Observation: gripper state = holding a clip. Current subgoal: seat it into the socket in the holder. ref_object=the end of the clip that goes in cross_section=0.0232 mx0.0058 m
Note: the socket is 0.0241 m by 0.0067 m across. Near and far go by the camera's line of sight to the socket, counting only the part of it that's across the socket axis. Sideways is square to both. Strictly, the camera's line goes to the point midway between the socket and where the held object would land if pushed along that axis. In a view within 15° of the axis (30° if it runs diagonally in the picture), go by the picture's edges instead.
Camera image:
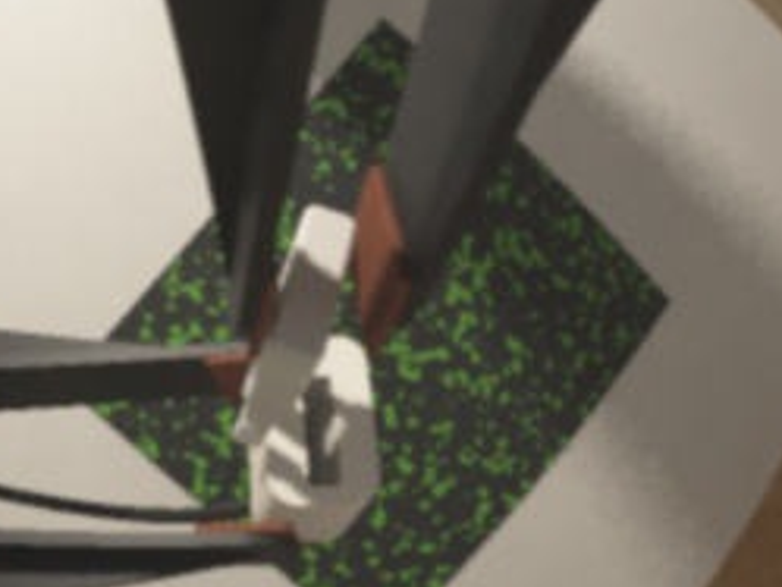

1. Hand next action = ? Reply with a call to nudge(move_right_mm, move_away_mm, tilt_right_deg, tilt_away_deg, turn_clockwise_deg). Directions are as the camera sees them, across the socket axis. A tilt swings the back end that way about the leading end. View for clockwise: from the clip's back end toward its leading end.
nudge(13.3, -1.5, -4, 1, -19)
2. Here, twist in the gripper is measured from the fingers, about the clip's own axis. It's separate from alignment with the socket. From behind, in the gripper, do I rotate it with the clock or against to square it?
against
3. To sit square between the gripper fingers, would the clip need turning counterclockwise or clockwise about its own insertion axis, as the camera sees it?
Counterclockwise
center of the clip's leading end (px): (261, 397)
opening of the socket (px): (320, 428)
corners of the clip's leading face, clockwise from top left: (262, 348), (288, 358), (259, 449), (231, 439)
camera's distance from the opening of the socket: 15.4 cm
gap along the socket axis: 1 mm
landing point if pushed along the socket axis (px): (260, 399)
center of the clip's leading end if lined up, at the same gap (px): (321, 427)
